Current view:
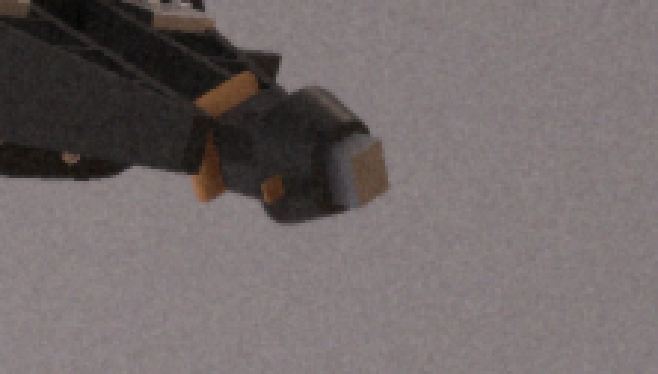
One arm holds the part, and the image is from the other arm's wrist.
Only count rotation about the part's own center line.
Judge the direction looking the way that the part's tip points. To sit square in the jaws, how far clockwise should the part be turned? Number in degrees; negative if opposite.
-31
